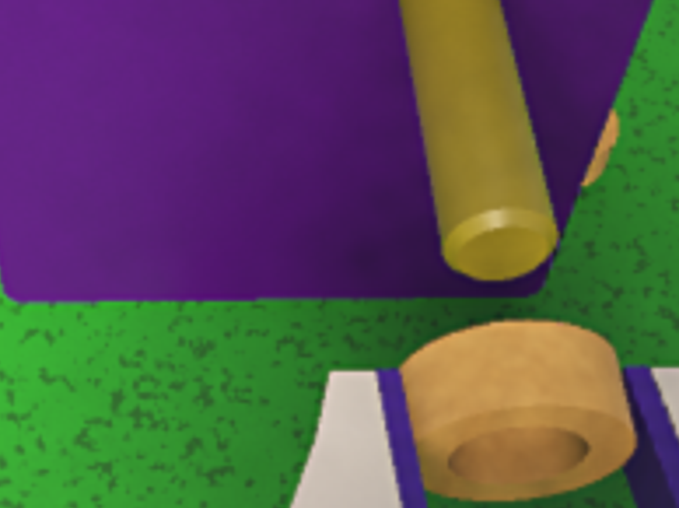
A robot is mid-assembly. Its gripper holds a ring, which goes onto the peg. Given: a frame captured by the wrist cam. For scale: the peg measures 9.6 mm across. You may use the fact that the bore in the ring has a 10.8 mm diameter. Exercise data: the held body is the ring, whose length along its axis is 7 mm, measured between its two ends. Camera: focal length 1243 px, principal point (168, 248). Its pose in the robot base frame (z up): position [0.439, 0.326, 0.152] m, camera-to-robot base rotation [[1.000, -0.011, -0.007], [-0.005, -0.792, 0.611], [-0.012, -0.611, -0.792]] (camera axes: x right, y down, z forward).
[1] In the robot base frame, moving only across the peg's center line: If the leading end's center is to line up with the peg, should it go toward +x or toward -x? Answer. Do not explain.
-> +x
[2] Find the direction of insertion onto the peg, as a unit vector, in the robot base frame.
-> [0.00, 1.00, 0.00]
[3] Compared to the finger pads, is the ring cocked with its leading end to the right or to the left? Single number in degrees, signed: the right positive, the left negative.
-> 0
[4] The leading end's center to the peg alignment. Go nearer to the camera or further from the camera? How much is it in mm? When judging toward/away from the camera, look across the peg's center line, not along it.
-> 2 mm nearer
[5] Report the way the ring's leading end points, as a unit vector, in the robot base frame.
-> [0.00, 1.00, 0.06]
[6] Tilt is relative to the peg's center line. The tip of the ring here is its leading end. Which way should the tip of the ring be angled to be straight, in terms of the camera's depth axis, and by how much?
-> Away from the camera, 3°
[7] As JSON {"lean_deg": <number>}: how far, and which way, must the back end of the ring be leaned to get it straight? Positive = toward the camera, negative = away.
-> {"lean_deg": 3}
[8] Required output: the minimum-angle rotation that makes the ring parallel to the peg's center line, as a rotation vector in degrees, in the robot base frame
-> [-4, 0, 0]
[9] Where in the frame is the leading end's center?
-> (503, 373)
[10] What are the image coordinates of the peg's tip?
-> (502, 254)
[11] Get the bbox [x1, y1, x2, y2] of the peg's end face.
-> [457, 226, 547, 280]
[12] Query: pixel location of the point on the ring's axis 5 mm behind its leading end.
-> (513, 429)
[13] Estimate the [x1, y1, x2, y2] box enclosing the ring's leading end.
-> [394, 318, 615, 421]
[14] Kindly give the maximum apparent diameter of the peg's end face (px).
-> 92
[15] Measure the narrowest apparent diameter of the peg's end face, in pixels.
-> 52
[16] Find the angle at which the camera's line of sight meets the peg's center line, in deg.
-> 54
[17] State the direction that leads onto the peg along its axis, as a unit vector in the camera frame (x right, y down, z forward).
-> [0.00, -0.79, 0.61]
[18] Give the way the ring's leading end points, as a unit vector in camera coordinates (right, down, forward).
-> [0.00, -0.83, 0.56]
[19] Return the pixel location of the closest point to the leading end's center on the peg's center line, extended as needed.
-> (523, 356)
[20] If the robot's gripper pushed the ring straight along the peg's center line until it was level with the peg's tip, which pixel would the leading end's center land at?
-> (483, 272)
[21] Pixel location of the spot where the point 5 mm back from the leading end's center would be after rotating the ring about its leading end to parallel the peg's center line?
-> (513, 427)
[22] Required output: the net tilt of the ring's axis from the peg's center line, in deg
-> 4
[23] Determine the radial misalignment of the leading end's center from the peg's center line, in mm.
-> 3
